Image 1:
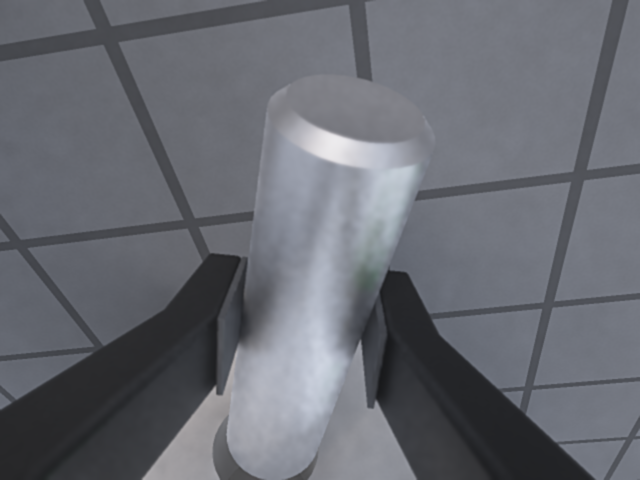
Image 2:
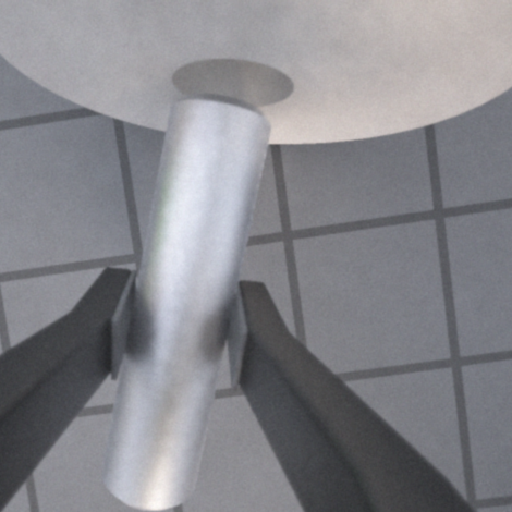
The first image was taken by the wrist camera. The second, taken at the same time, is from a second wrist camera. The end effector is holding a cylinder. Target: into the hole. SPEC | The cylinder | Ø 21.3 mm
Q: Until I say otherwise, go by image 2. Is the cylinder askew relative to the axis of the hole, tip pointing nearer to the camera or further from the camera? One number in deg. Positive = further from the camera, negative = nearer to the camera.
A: -1

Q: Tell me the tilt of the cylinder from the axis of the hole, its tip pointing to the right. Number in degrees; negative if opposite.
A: +6

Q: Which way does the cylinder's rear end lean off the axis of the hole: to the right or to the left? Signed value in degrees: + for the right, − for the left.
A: -6
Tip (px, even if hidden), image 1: (272, 437)
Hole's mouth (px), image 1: (266, 446)
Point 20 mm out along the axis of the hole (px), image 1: (267, 403)
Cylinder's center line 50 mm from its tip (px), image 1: (309, 291)
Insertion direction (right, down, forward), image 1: [-0.09, 0.73, 0.68]
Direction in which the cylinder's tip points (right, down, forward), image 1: [-0.19, 0.74, 0.65]
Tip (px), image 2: (222, 109)
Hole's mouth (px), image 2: (232, 86)
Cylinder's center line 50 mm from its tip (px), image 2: (176, 339)
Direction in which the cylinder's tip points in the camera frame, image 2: [0.20, -0.98, -0.09]
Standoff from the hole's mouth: 4.8 mm
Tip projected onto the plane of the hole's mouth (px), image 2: (225, 86)
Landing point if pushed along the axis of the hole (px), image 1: (272, 446)

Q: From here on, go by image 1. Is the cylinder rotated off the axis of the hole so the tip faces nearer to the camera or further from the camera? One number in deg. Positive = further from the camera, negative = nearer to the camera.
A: -1

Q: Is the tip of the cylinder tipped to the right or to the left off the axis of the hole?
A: Left

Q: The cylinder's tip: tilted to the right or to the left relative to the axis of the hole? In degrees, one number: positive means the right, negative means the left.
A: -6
